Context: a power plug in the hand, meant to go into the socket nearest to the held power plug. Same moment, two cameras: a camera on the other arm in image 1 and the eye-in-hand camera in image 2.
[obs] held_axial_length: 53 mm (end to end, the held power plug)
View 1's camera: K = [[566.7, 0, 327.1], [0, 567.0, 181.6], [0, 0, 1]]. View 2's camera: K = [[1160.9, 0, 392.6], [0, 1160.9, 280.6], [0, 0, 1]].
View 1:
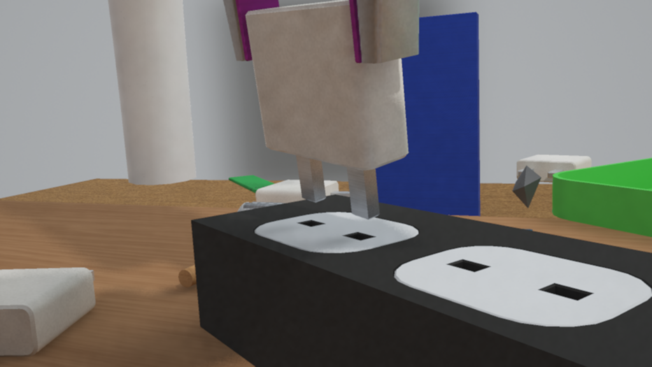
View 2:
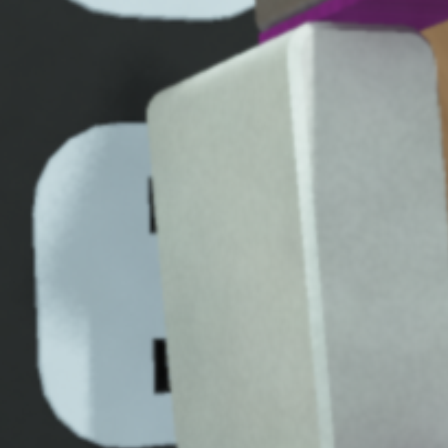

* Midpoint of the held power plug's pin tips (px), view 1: (338,206)
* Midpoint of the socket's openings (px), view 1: (333,229)
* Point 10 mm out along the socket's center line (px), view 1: (332,193)
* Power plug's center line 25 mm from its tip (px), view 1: (327,117)
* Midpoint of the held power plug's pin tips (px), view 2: (173,278)
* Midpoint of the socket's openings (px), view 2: (170,285)
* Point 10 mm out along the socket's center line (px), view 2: (187,291)
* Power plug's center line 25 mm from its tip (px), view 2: (255,271)
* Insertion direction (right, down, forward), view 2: [-0.39, -0.07, 0.92]
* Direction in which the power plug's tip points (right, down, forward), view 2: [-0.53, 0.03, 0.85]
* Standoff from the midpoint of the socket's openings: 6.3 mm
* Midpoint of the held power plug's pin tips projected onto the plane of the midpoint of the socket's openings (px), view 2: (163,275)
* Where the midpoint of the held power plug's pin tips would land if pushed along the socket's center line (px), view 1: (339,229)
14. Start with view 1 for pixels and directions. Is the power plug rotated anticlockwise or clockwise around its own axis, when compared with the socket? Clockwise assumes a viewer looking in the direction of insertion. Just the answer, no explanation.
Anticlockwise
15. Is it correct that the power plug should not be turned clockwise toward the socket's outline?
No
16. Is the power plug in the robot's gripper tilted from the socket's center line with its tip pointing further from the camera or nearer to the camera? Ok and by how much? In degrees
9 degrees further
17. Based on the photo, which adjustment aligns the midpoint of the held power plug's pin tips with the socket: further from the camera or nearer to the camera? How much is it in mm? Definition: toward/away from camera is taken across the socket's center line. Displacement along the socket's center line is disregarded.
0.6 mm further
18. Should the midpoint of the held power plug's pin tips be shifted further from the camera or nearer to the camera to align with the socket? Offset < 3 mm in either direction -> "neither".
neither
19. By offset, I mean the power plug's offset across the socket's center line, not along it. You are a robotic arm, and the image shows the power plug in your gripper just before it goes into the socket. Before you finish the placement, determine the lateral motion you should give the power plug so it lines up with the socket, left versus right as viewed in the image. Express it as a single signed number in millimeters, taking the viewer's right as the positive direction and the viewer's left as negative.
-1.6 mm
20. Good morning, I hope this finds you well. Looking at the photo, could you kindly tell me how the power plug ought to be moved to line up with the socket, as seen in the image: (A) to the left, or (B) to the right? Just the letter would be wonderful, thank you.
A
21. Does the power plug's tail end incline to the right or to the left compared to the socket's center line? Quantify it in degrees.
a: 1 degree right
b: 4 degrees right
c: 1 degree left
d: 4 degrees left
d
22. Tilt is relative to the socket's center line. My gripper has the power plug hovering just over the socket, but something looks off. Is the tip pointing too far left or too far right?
Too far right.
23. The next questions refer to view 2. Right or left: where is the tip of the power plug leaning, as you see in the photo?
left
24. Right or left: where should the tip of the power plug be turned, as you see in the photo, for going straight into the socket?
right
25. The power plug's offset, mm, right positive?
-1.0 mm
